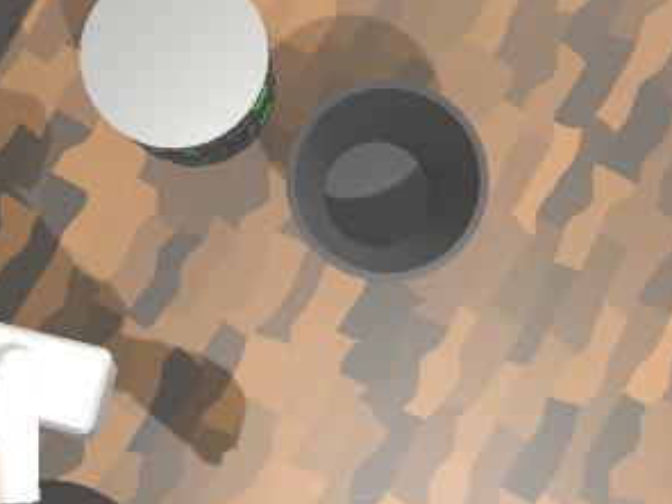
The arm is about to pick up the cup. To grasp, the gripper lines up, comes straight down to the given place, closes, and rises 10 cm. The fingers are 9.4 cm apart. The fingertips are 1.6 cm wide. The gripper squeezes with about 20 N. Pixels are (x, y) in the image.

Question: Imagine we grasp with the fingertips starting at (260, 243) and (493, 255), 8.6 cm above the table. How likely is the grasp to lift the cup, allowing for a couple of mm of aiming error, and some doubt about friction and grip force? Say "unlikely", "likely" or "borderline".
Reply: borderline
